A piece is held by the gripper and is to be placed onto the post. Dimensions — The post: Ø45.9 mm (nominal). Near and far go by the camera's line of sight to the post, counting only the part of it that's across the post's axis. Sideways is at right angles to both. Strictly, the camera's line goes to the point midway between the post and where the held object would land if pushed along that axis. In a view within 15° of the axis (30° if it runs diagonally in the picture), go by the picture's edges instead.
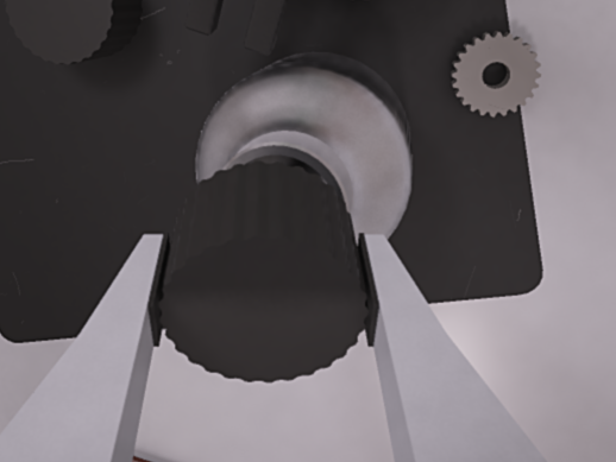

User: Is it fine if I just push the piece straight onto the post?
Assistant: Not yet. Swing the piece's rear end 19° to the left and 10° toward the viewer, pivoting on its leading end. Then slide it straight on.
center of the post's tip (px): [278, 210]
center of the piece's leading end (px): [263, 235]
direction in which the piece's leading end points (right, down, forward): [0.00, -0.54, 0.84]
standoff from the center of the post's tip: 21.7 mm
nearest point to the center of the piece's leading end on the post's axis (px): [263, 235]
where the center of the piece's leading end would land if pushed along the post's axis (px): [278, 210]
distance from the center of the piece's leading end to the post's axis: 0.0 mm
